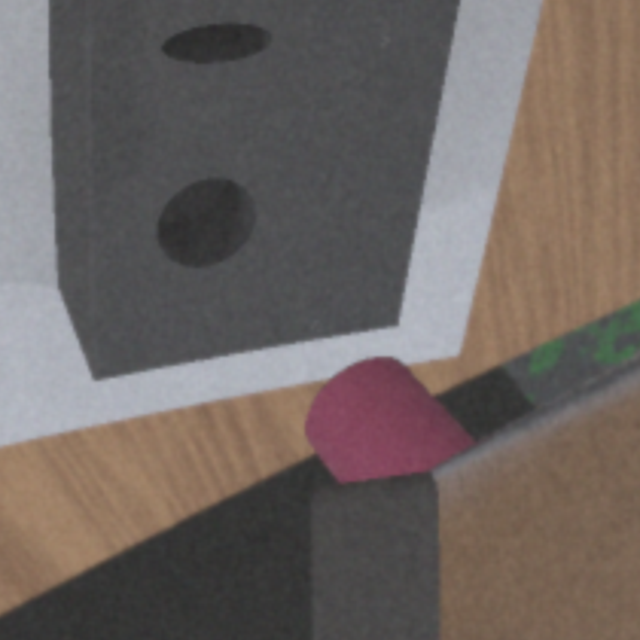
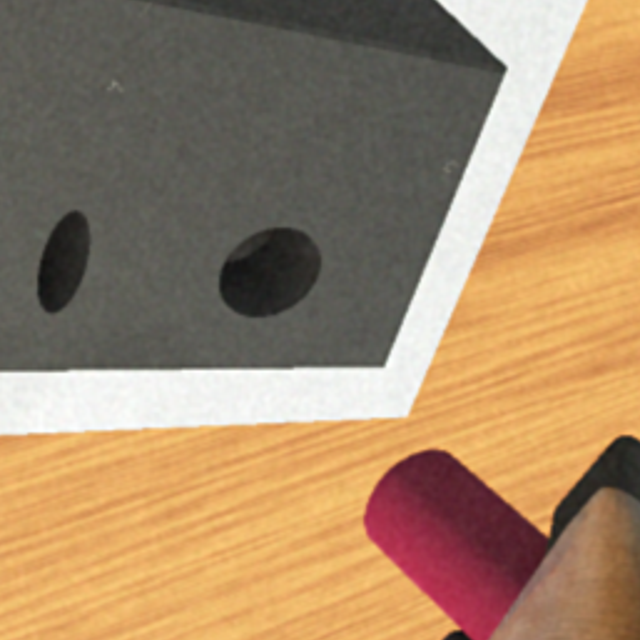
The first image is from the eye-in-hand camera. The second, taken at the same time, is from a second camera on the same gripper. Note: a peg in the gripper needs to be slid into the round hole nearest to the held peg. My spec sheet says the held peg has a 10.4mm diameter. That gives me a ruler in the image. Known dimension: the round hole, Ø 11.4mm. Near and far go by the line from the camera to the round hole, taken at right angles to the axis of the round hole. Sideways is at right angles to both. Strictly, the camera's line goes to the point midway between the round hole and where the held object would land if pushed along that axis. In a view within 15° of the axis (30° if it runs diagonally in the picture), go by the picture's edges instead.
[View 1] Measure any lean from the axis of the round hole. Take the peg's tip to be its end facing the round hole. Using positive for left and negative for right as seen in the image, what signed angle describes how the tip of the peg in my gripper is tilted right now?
7°

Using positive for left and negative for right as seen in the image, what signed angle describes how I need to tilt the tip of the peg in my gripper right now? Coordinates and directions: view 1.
-7°

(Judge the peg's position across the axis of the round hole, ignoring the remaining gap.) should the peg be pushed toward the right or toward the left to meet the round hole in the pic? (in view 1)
toward the left

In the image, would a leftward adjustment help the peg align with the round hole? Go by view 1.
Yes

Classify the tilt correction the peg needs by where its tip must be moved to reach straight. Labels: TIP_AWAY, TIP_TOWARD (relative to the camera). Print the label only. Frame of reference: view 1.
TIP_AWAY

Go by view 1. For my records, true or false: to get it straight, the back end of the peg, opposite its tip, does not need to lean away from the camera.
True

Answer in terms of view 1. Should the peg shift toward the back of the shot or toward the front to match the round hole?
Toward the back

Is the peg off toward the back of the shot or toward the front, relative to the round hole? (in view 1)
Toward the front
